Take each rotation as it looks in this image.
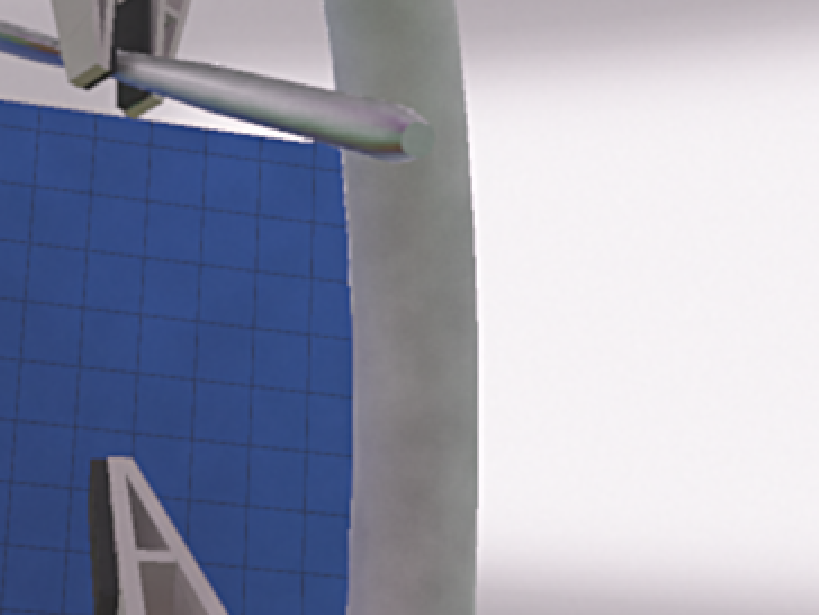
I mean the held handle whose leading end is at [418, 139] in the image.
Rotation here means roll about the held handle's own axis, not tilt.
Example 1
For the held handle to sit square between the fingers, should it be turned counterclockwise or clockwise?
Clockwise
